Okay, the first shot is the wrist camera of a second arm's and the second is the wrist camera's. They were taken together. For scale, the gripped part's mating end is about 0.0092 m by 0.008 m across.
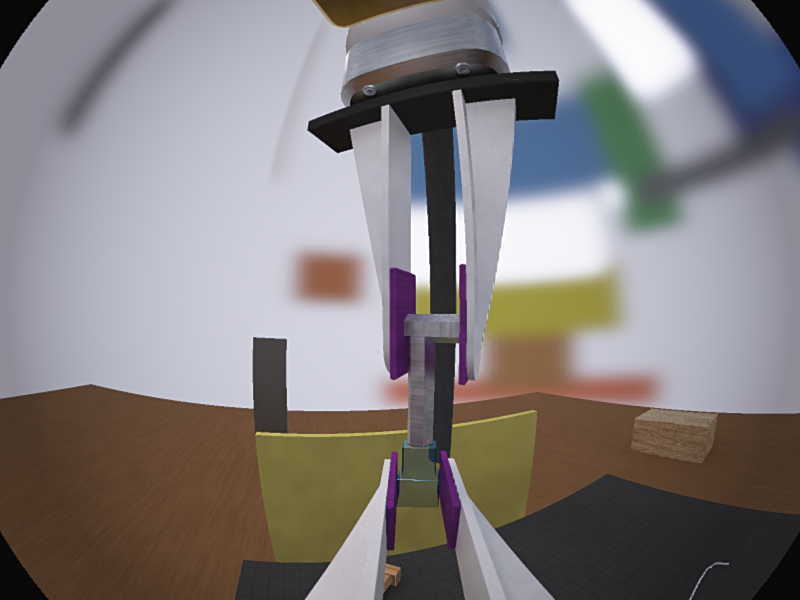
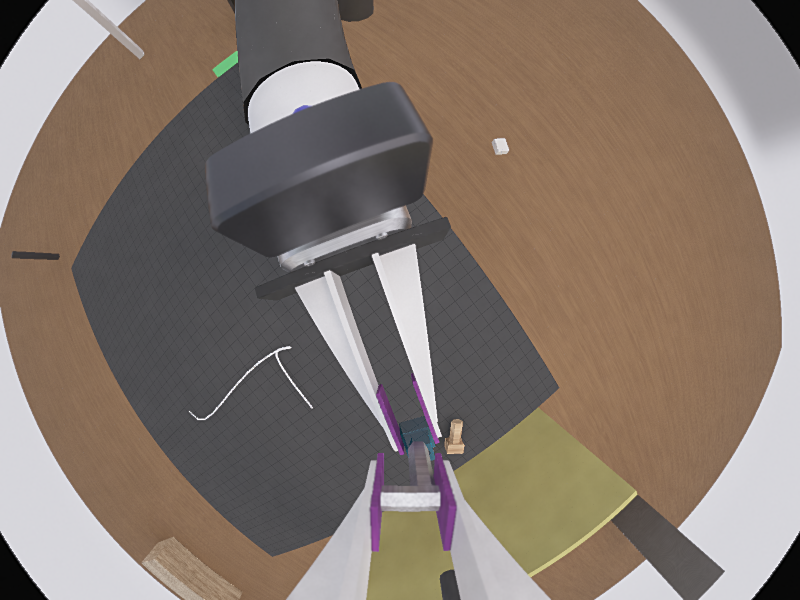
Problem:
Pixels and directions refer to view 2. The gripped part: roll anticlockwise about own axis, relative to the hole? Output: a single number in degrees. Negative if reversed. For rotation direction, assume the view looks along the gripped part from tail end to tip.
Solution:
-17.6

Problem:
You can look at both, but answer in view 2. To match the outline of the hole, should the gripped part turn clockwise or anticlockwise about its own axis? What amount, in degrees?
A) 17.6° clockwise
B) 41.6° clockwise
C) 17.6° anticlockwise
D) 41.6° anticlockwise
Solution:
C

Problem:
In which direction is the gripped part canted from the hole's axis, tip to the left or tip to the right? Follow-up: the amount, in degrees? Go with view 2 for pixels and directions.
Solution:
right, 1.3°

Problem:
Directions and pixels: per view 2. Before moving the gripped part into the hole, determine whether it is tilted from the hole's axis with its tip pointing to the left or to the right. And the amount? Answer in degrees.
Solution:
right, 1.3°

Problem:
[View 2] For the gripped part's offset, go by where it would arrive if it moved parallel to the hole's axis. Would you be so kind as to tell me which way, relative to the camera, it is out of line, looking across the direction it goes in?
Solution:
Toward the camera

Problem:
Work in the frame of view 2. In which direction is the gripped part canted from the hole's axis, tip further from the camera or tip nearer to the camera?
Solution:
further

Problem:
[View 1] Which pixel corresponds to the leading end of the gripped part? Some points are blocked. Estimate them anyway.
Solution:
[419, 442]

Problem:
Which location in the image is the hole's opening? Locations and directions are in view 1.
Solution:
[419, 444]

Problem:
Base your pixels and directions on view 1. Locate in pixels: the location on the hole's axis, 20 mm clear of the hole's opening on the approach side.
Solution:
[420, 392]

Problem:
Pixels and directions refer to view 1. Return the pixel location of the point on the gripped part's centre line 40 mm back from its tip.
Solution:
[421, 329]

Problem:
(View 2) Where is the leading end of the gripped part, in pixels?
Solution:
[417, 448]

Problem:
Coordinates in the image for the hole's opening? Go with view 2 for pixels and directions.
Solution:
[420, 454]

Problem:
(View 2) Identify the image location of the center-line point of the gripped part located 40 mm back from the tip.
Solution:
[424, 497]

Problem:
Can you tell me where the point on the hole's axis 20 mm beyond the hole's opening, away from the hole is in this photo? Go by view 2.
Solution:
[426, 482]

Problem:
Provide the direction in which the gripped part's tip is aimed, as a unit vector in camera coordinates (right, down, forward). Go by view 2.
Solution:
[0.00, 0.06, 1.00]

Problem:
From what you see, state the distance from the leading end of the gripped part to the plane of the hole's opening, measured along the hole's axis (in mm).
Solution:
2.5 mm

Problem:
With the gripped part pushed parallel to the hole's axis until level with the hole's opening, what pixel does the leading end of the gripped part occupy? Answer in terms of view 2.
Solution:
[417, 445]

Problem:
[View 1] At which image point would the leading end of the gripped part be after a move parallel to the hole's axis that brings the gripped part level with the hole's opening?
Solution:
[419, 449]

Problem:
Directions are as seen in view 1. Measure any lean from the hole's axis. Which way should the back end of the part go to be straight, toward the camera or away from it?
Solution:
Away from the camera, by 10.9°.

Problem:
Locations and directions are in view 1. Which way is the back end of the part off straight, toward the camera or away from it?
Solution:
Toward the camera, by 10.9°.
